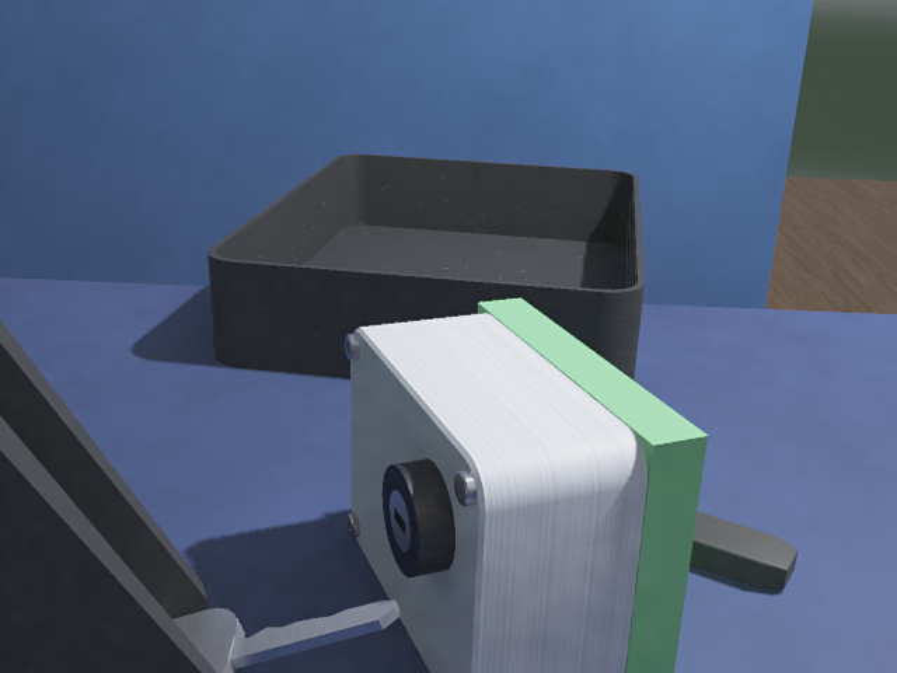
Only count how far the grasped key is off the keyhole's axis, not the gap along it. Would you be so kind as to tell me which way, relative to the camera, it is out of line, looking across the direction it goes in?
Toward the camera
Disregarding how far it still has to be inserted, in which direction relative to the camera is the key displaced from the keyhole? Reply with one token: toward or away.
toward
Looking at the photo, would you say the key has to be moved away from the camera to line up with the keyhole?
Yes
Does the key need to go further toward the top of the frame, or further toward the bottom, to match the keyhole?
Further toward the top
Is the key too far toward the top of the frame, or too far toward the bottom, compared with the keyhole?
Too far toward the bottom
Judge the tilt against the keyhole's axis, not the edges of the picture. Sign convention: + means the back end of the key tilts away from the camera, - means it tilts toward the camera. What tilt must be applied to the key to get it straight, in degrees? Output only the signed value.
-31.7
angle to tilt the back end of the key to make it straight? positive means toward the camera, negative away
+31.7°
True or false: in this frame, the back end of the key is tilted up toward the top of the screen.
False
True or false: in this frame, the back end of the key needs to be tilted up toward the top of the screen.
True
